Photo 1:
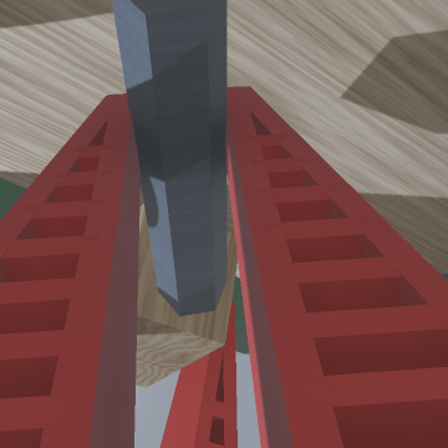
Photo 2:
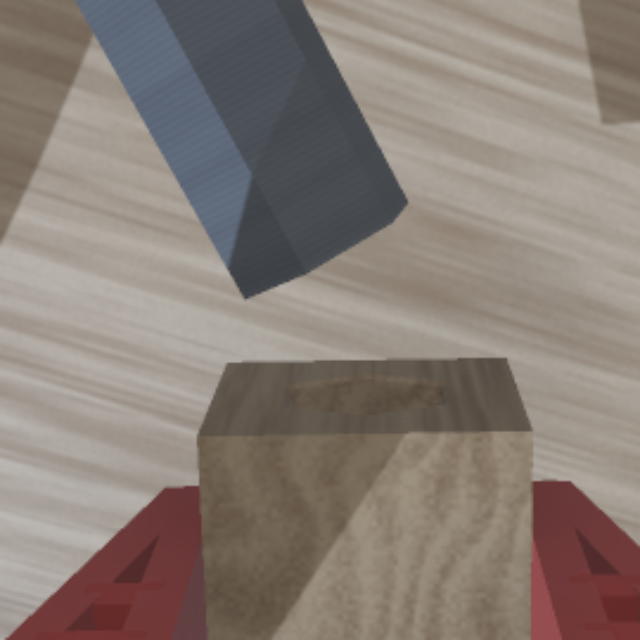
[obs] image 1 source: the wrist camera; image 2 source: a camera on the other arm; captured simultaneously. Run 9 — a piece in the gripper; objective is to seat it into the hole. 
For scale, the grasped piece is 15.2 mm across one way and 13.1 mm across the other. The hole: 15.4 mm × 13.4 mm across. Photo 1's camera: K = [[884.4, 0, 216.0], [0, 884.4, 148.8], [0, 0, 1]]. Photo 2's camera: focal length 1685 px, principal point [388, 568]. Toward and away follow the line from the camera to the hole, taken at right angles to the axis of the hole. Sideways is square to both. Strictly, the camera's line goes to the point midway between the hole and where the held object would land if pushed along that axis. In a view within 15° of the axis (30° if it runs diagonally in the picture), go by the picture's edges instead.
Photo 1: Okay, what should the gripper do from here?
Tilt the piece's rear end 21.3° down in the image and 17.8° farther from the camera, pivoting on its tip. Roll it 11.4° counterclockwise, as seen from its rear end. Move the piece 4 mm up in the image and 9 mm farther from the camera. Then push it straight in.
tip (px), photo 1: [192, 285]
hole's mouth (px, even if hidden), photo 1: [185, 271]
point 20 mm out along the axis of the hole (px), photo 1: [223, 242]
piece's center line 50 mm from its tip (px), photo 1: [183, 161]
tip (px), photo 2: [327, 250]
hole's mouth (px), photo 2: [366, 393]
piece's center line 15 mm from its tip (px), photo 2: [230, 73]
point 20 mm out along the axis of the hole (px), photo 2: [361, 151]
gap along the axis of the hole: 13 mm
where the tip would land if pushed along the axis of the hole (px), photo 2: [332, 418]
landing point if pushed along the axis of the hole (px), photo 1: [167, 303]

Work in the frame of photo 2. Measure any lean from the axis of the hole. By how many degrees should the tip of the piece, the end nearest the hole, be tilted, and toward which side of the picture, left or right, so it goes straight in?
27.5° to the left

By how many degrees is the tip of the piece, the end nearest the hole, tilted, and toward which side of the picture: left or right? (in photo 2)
27.5° to the right
